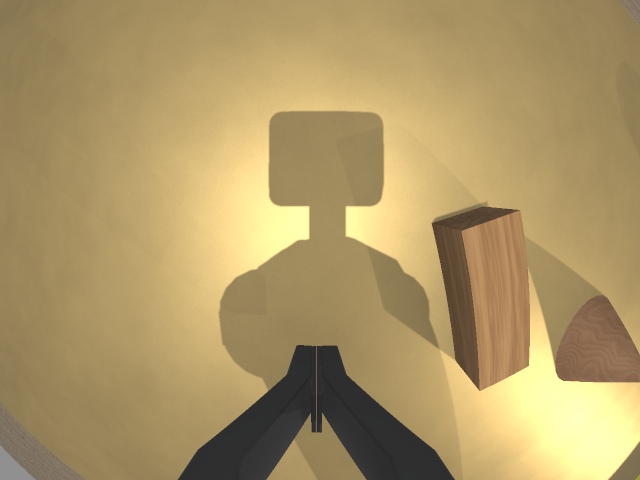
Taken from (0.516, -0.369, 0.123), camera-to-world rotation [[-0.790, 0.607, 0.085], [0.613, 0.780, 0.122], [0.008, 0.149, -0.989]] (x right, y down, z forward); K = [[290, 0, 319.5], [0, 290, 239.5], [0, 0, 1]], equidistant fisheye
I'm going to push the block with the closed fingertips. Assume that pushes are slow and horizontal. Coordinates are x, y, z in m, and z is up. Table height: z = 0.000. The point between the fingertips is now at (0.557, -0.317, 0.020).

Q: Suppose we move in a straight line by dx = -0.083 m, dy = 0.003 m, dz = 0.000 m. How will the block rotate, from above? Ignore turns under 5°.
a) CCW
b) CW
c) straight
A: b
